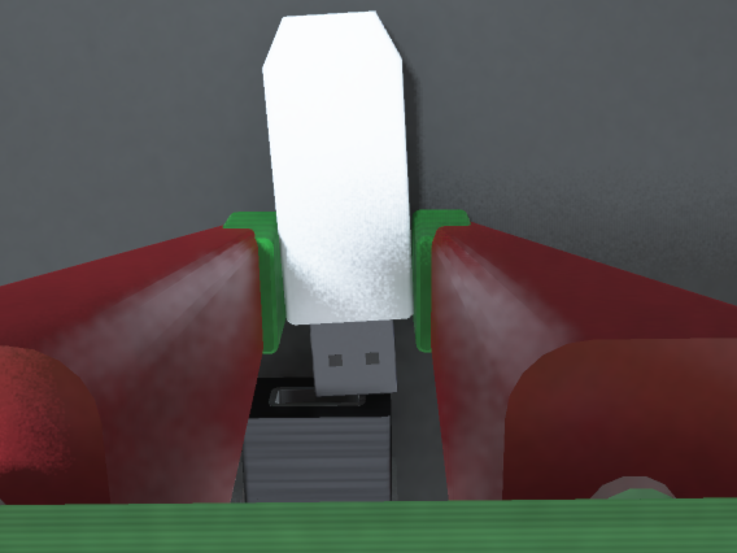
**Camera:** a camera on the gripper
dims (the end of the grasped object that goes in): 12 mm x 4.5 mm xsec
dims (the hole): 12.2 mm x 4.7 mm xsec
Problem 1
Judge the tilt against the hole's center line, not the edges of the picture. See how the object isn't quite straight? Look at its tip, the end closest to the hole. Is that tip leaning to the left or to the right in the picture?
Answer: Right
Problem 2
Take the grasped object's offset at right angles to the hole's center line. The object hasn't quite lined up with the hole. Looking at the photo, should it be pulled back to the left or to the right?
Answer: It should be pulled back to the left.
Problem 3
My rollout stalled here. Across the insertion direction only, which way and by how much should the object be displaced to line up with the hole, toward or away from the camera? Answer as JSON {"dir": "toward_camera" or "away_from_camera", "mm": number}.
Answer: {"dir": "away_from_camera", "mm": 0.9}
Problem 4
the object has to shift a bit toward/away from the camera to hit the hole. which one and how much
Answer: away, 0.9 mm
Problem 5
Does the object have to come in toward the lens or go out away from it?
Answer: out
